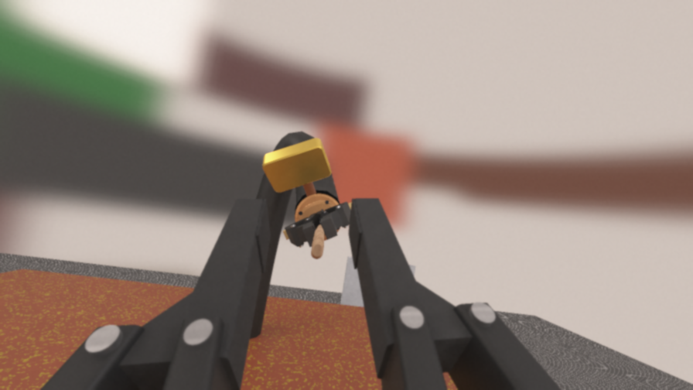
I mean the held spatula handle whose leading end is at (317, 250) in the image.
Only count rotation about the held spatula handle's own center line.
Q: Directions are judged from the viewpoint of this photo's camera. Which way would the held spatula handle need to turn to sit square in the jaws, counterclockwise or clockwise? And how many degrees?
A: 32° counterclockwise
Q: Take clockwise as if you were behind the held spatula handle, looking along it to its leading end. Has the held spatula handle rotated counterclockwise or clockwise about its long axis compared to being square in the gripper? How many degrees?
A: 32° counterclockwise
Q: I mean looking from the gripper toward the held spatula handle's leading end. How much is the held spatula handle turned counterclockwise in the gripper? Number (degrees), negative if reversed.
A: 32
